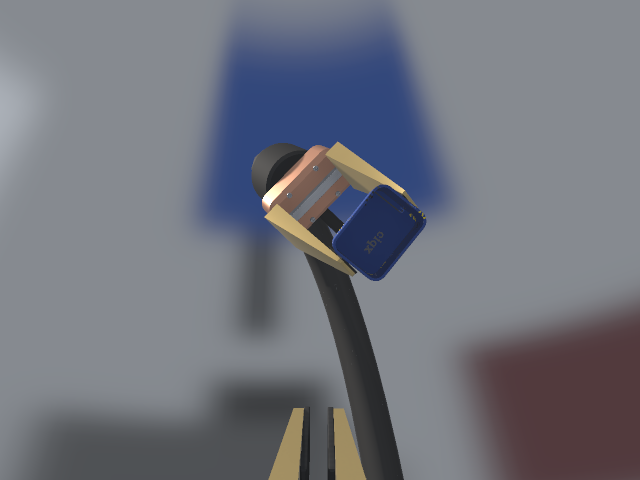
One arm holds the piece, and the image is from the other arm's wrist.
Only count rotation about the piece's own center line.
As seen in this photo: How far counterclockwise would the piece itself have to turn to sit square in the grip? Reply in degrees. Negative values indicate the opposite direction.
-6
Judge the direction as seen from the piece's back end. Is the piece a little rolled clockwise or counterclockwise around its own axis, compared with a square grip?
Clockwise
